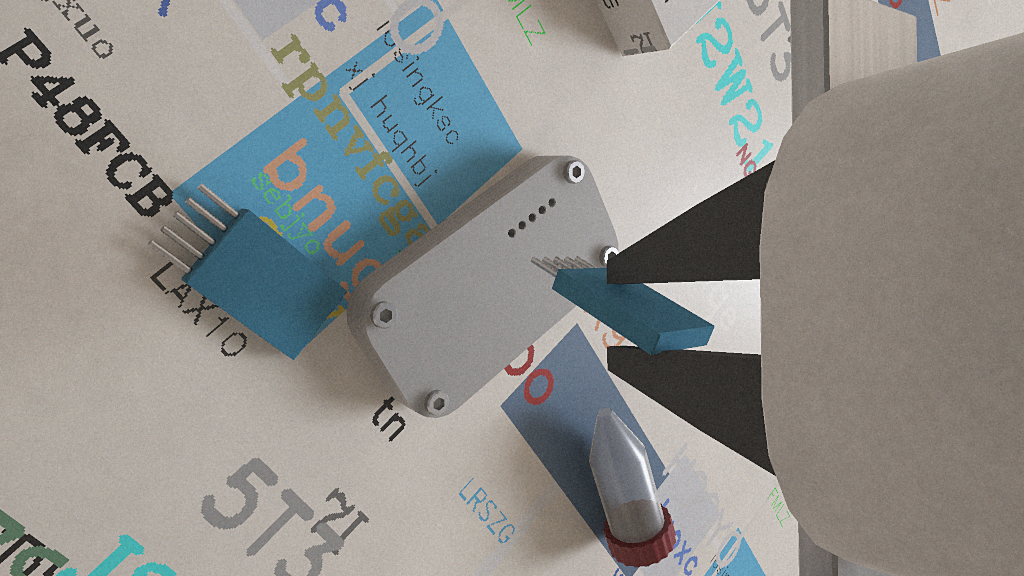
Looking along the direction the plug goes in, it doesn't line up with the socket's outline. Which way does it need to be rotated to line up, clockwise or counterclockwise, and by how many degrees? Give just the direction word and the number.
counterclockwise 35.4

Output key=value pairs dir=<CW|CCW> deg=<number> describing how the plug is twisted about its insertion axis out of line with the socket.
dir=CW deg=35.4

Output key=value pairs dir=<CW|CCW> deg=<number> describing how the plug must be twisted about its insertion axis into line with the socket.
dir=CCW deg=35.4

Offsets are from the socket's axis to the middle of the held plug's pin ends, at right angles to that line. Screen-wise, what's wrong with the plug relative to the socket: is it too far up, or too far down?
It's too far down on the screen.

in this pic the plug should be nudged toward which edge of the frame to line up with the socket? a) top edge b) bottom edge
a

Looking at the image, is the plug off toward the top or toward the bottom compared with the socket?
It's off toward the bottom of the image.

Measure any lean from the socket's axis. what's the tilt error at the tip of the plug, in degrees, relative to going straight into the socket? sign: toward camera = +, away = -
+9.3°

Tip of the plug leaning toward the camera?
Yes

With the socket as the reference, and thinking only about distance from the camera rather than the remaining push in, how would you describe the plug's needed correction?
Further from the camera

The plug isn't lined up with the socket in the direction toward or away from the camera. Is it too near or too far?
Too near

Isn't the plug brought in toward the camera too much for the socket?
Yes

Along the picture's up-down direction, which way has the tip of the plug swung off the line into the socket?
Upward

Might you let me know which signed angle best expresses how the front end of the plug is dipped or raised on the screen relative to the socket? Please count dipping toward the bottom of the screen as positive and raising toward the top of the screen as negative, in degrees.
-17.4°
